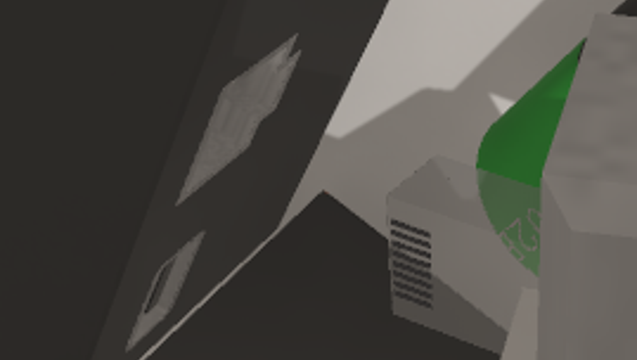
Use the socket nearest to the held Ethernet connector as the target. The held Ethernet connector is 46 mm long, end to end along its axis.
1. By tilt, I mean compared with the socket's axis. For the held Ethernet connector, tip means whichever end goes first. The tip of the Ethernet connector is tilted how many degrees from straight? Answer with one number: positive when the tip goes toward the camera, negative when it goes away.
-24°

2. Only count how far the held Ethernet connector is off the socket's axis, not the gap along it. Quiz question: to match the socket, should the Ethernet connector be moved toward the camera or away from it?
Toward it

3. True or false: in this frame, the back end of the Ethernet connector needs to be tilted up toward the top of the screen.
False

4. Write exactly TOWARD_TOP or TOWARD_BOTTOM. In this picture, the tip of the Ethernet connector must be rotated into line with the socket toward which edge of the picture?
TOWARD_TOP
